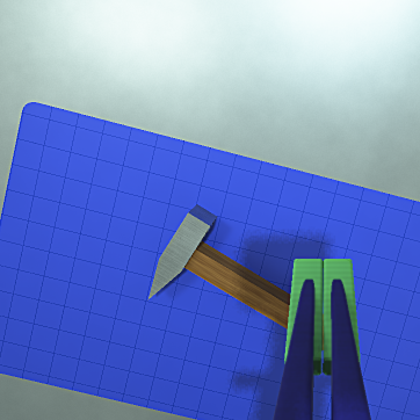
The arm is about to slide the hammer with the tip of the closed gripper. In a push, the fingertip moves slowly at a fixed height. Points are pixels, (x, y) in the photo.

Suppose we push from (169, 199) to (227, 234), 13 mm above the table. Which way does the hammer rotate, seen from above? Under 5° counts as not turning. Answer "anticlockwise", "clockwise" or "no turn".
clockwise
